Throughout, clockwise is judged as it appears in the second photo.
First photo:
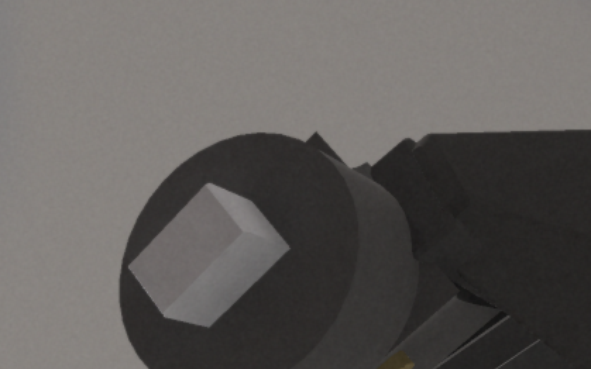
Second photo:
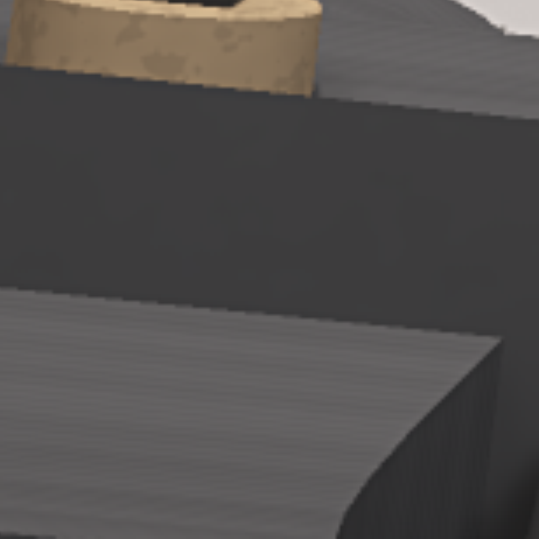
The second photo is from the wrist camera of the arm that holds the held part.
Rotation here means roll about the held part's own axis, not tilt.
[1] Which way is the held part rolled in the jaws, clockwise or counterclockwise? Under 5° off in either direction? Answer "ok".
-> clockwise
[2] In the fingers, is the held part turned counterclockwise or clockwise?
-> clockwise
